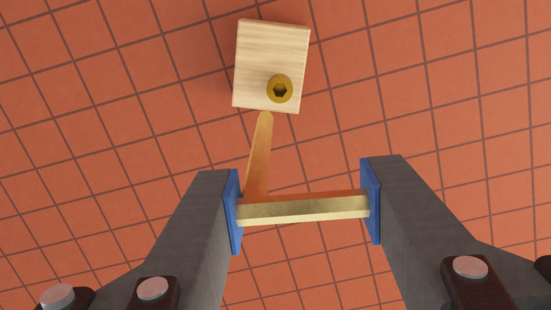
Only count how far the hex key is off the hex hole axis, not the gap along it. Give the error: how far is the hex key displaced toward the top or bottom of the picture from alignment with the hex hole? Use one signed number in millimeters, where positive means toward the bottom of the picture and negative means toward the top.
+5.6 mm
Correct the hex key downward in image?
No
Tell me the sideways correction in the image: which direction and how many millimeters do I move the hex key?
Right, 6.1 mm
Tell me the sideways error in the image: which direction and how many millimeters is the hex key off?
Left, 6.1 mm
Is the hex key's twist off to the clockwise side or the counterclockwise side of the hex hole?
counterclockwise
